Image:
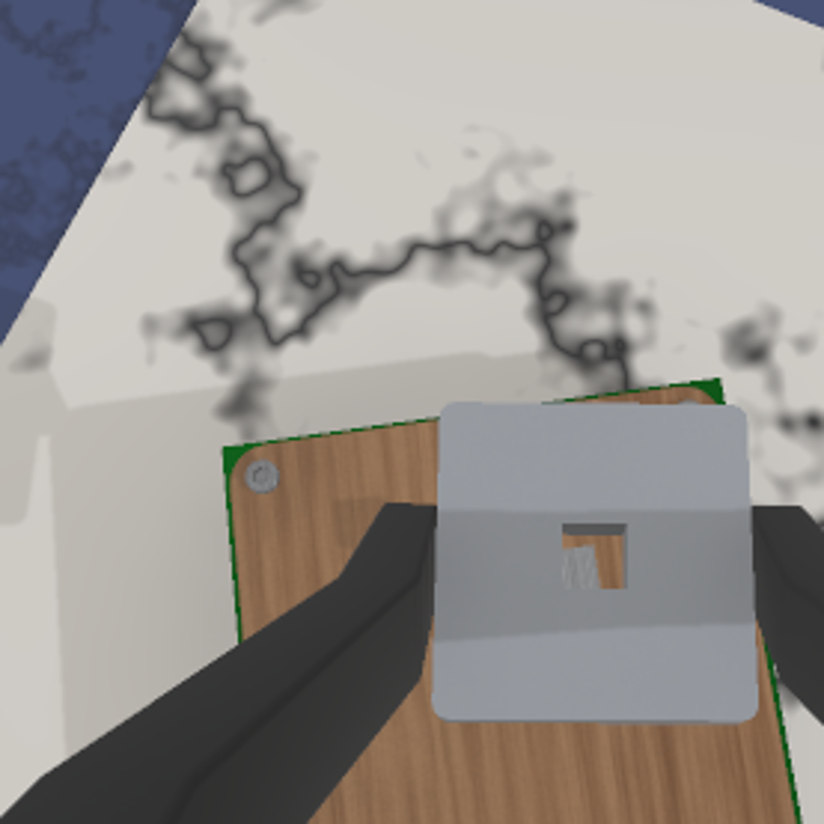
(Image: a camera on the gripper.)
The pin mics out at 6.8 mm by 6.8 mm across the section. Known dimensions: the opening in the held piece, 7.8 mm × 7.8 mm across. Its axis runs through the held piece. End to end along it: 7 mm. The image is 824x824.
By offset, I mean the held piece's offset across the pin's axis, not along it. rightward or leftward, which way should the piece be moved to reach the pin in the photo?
leftward
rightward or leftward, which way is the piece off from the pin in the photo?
rightward
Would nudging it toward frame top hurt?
No
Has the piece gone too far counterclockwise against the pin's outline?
No
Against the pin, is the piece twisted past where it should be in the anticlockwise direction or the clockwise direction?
clockwise
